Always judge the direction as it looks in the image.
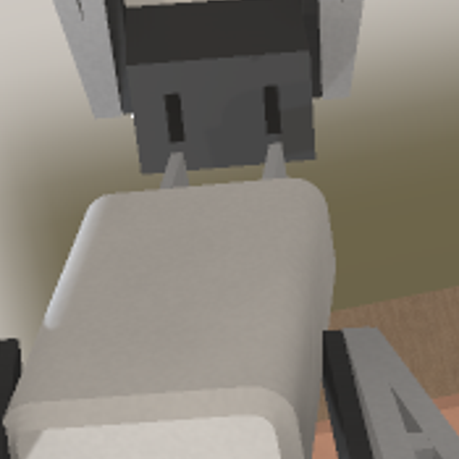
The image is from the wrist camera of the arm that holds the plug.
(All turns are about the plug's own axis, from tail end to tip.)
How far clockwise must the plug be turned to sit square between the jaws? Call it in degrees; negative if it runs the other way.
10
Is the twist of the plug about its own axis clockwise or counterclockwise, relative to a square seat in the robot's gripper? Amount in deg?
10° counterclockwise
